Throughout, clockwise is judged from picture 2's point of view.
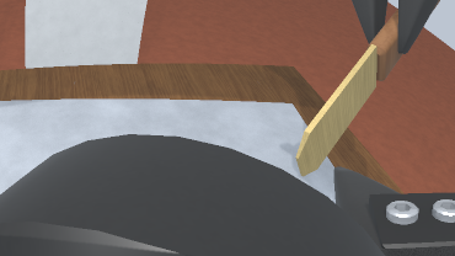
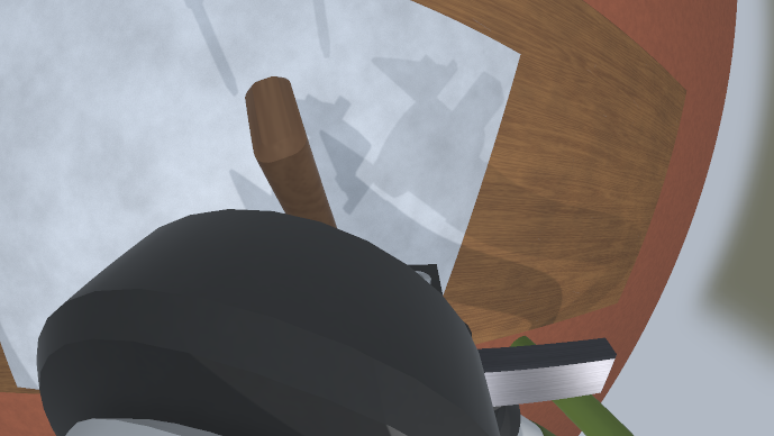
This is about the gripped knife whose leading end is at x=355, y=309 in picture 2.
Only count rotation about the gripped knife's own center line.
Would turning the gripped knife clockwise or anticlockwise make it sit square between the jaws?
Clockwise
